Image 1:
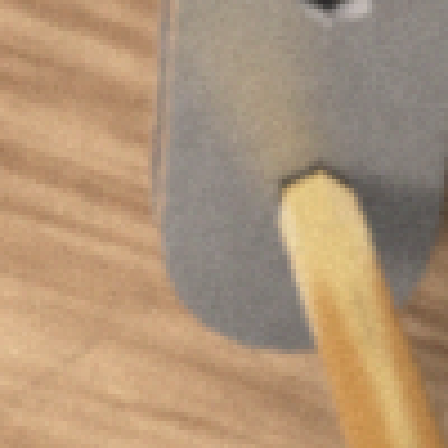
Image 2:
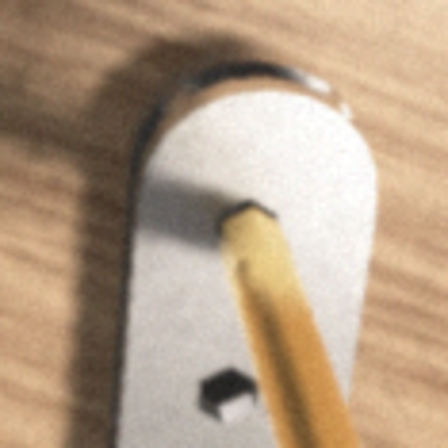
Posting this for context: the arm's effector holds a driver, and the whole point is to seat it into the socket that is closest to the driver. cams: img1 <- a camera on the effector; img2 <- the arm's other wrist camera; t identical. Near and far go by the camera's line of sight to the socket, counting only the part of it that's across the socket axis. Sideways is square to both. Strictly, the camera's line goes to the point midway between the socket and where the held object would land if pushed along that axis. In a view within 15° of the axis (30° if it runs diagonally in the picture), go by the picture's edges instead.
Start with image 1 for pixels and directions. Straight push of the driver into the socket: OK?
Yes. It's lined up and straight, so slide it straight in.
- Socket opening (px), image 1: (314, 200)
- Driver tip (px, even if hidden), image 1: (315, 206)
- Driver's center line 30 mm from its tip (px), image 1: (374, 376)
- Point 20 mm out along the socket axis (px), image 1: (351, 308)
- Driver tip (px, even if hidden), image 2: (249, 236)
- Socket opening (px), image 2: (246, 229)
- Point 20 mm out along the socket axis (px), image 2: (277, 322)
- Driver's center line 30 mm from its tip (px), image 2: (298, 384)
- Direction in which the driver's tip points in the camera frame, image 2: [0.03, -0.57, 0.82]
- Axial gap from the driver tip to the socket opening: 1.4 mm
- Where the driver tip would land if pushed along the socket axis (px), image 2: (247, 231)
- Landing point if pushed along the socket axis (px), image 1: (313, 199)
